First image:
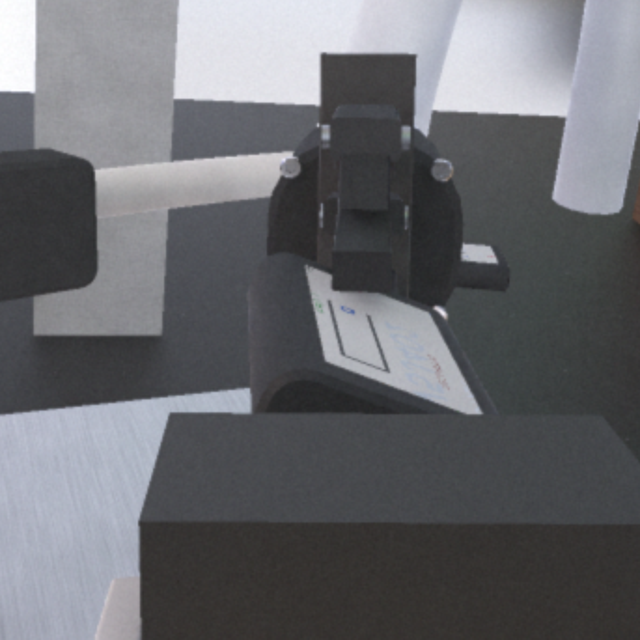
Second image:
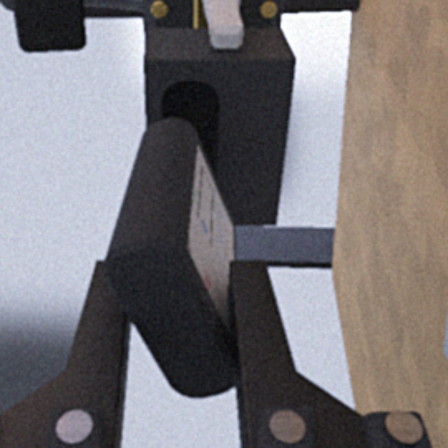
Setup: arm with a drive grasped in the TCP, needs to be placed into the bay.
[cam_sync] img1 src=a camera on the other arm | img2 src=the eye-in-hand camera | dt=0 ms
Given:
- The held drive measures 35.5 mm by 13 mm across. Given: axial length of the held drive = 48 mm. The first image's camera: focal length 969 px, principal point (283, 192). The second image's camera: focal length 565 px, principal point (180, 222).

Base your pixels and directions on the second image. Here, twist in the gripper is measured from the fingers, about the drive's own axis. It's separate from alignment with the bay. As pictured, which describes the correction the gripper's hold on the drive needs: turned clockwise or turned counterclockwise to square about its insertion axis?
It needs to be turned clockwise.
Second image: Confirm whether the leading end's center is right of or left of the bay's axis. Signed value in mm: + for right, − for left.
0
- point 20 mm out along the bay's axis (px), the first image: (367, 429)
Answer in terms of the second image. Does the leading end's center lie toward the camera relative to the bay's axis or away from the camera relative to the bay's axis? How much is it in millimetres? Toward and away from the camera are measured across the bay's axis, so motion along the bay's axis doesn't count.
away, 2 mm
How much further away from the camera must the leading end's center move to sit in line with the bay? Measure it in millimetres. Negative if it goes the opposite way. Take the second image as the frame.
-2
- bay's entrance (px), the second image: (189, 151)
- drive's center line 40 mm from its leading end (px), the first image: (354, 330)
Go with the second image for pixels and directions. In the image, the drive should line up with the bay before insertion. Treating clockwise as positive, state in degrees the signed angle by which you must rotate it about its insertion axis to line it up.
+22°
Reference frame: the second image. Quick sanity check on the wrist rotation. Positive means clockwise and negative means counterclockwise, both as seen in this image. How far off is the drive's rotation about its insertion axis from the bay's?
-22°
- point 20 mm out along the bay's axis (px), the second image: (190, 194)
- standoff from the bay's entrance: 13 mm
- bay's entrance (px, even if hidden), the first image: (382, 505)
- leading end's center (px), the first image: (391, 454)
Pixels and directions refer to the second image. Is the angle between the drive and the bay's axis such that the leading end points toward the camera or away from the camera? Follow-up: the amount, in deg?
away, 3 degrees
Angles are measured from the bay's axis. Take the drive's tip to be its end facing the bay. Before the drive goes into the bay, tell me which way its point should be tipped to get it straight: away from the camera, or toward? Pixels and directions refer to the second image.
Toward
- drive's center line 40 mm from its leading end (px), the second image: (178, 298)
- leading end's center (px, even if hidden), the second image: (190, 186)
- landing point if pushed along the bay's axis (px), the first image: (404, 505)
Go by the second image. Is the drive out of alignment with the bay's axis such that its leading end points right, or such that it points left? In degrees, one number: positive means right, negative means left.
4
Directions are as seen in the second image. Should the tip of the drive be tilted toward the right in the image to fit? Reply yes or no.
no
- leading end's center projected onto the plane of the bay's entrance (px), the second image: (189, 159)
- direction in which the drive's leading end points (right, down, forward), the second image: [0.07, -0.54, 0.84]
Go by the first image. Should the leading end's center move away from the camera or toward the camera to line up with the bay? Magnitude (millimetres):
toward, 1 mm
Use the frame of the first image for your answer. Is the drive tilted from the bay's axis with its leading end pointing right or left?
right
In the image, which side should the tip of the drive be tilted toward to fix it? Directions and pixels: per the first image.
Left
